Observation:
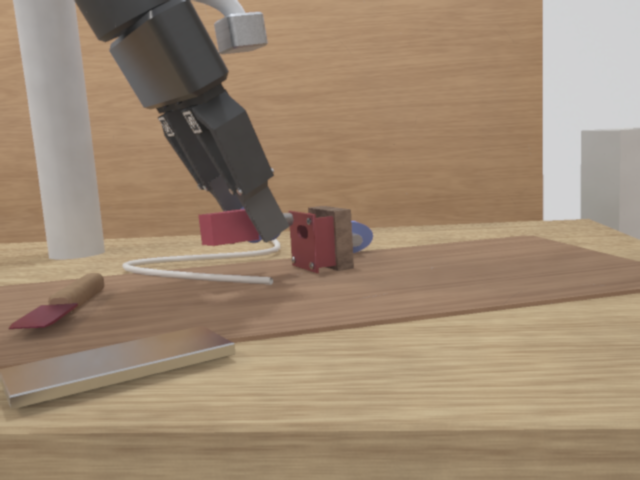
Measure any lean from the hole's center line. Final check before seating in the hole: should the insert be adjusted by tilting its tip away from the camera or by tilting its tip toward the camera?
It should be adjusted by tilting its tip 3.9° toward the camera.
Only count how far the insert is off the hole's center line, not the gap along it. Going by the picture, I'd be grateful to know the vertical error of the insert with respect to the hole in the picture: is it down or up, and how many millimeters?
Up, 11.3 mm
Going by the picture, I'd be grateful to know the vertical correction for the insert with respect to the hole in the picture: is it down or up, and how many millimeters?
Down, 11.3 mm
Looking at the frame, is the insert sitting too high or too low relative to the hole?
Too high
